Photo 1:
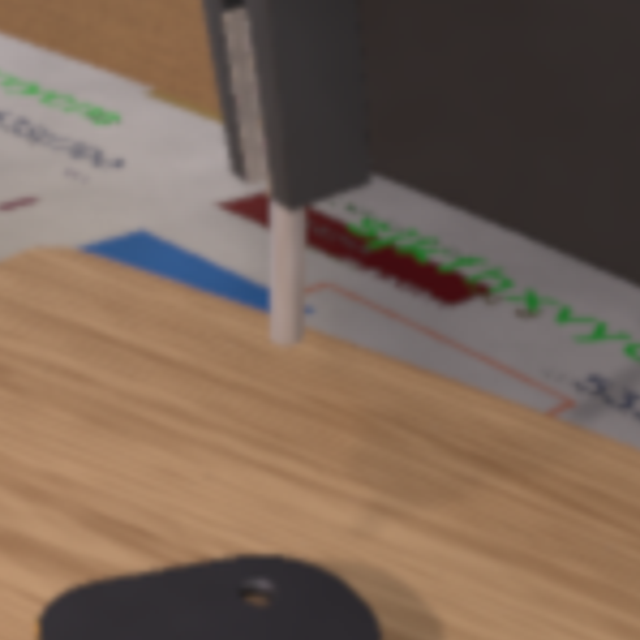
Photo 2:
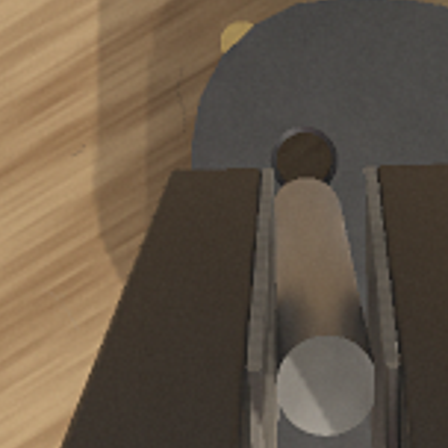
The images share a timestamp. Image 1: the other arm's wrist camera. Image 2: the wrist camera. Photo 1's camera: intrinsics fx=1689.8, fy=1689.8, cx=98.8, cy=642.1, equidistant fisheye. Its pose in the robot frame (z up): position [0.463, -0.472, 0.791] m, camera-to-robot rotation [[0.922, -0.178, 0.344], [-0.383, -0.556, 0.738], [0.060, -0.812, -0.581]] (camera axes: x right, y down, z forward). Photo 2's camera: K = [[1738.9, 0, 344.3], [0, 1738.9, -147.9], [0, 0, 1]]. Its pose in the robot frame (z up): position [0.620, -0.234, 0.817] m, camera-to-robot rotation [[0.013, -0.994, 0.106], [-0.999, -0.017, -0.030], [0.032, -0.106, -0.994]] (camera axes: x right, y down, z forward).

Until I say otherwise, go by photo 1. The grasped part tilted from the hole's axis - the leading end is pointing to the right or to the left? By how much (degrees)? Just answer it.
right, 6°

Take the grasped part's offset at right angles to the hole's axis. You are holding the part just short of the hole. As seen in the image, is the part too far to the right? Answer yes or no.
No

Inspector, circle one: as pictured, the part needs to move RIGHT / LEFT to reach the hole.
Right

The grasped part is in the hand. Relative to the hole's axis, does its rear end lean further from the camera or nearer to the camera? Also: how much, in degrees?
nearer, 5°

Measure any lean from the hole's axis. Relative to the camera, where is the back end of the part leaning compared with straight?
Toward the camera

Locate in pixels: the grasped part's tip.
(286, 337)

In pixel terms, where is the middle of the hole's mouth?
(257, 591)

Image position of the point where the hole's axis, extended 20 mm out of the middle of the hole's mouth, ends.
(269, 503)

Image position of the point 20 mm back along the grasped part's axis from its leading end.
(287, 236)

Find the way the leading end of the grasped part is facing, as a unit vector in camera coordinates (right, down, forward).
[0.05, 0.77, 0.63]

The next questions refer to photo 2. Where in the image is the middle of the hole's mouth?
(304, 160)

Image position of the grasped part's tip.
(306, 212)

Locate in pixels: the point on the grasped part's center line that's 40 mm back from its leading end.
(323, 357)

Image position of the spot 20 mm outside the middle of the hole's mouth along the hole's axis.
(305, 173)

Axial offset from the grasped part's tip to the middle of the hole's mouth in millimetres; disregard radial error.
54.8 mm

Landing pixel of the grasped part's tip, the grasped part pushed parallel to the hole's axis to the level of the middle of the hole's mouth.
(301, 166)

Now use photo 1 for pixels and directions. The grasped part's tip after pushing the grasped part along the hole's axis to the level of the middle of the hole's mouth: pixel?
(253, 591)
